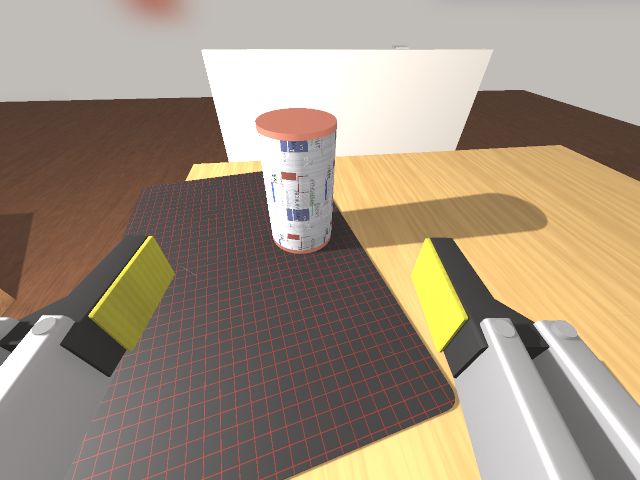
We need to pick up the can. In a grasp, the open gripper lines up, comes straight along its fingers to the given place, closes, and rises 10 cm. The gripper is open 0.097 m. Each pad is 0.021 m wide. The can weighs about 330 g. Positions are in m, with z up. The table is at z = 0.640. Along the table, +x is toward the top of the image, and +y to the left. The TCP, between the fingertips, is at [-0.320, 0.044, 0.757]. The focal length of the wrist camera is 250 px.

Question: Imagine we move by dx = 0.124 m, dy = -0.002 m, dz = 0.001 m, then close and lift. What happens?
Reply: It slips out as the fingers close.

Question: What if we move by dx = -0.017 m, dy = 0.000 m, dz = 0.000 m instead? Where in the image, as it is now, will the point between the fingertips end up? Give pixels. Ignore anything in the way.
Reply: [287, 294]

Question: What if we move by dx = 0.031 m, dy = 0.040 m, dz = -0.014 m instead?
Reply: [220, 231]

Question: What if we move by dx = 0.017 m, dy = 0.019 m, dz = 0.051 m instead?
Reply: [223, 94]

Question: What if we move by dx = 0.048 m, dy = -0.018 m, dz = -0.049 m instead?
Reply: [329, 255]
